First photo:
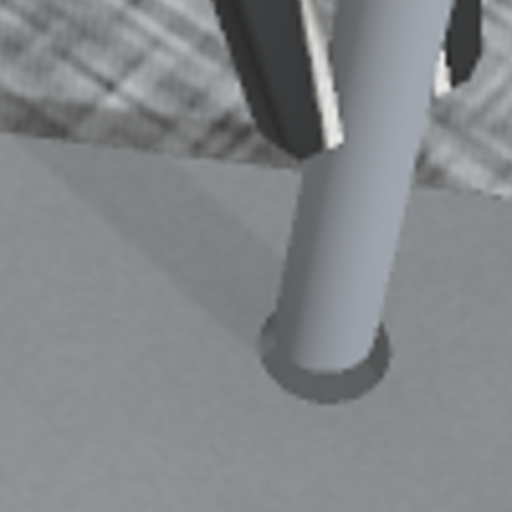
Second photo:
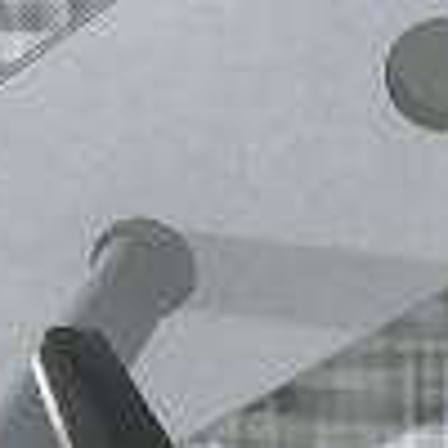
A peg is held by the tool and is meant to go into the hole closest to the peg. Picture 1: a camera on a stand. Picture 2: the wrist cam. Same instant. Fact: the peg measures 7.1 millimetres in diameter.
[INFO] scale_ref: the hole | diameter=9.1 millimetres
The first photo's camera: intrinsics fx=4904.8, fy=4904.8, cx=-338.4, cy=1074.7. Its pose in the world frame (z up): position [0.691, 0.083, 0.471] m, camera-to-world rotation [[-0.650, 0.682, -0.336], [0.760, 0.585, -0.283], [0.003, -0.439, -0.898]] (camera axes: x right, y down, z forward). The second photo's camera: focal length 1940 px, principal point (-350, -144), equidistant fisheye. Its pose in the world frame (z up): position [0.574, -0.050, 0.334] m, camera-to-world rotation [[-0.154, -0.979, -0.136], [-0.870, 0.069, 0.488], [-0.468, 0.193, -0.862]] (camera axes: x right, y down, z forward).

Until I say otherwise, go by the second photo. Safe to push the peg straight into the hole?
Yes. It's lined up and straight, so push it straight in.
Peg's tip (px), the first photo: (324, 329)
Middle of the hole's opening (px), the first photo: (324, 348)
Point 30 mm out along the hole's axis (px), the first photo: (383, 78)
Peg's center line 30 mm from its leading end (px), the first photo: (383, 55)
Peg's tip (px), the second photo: (136, 276)
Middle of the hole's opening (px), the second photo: (143, 269)
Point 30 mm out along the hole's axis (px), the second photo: (35, 433)
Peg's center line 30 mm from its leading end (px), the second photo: (25, 445)
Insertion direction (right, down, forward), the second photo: [0.47, -0.19, 0.86]
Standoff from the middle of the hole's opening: 2.6 mm
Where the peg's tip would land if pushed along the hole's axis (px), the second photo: (144, 264)
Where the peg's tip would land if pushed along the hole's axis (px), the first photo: (319, 351)
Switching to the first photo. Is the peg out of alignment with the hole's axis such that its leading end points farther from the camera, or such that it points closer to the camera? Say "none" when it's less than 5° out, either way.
none
